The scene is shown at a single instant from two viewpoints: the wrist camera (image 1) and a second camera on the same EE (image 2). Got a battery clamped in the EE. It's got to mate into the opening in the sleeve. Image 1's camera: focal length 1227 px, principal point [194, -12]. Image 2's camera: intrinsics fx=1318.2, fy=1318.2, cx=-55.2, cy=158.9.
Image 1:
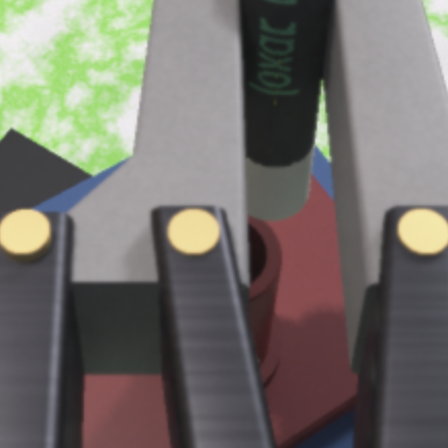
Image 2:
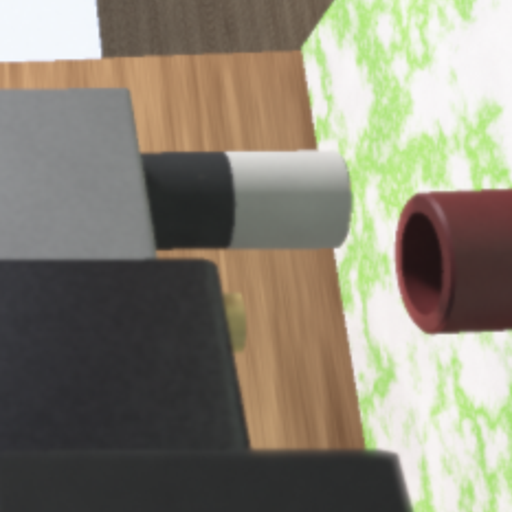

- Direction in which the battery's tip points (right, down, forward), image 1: [0.00, 0.69, 0.72]
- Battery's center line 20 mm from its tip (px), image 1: [277, 95]
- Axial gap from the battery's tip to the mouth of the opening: 9.0 mm
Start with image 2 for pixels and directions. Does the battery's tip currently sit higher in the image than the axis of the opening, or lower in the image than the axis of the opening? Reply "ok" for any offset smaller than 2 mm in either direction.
Higher
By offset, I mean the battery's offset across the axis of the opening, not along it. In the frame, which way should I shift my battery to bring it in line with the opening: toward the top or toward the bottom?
bottom
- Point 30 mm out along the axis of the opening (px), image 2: [146, 275]
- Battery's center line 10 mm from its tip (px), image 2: [245, 200]
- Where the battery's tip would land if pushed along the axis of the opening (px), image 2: [421, 196]
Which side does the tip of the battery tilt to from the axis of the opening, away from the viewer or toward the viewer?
Toward
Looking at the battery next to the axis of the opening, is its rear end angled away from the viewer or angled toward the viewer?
Away
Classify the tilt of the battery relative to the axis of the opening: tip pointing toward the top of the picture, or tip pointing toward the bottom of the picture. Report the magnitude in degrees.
2 degrees down
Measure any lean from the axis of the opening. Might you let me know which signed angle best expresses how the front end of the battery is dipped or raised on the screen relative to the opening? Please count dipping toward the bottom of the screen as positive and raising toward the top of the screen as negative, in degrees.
+2°
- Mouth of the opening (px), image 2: [421, 263]
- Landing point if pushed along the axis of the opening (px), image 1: [265, 222]
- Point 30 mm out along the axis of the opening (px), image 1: [236, 131]
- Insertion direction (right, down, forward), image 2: [1.00, -0.04, 0.05]
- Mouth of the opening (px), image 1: [226, 253]
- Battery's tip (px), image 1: [270, 189]
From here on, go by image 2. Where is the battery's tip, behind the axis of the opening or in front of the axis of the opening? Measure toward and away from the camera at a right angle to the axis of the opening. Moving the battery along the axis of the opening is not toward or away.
In front
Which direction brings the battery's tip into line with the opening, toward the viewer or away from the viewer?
Away
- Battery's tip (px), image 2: [339, 199]
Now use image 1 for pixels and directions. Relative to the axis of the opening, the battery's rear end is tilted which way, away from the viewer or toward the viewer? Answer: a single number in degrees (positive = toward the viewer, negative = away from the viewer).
-4
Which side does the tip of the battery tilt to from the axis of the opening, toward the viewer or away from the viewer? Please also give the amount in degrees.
4 degrees toward
